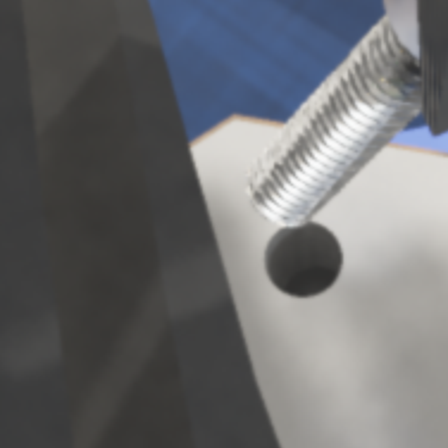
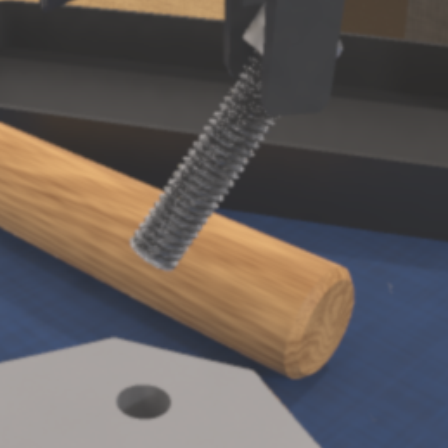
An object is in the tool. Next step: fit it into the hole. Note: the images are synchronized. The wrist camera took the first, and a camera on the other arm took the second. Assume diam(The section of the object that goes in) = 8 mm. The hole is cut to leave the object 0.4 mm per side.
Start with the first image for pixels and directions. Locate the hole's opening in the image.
(303, 258)

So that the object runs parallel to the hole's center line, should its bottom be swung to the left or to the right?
Right

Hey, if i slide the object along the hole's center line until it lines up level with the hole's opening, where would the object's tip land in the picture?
(302, 256)

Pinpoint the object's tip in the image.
(281, 191)

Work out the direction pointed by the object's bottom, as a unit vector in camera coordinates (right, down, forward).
[-0.44, 0.40, 0.81]

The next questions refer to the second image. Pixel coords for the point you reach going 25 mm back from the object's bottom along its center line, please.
(249, 110)

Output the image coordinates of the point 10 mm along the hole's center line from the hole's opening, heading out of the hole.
(146, 351)

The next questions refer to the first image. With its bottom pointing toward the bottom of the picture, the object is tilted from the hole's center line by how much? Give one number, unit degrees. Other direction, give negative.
12

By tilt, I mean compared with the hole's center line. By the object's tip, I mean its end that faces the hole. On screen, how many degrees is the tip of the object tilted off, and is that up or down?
12°, down

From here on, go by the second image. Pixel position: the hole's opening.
(143, 401)

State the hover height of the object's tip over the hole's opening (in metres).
0.0271 m

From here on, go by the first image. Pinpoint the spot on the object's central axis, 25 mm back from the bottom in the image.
(404, 61)

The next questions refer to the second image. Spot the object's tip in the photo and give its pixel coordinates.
(151, 254)

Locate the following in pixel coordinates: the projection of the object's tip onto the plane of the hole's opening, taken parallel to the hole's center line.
(143, 400)
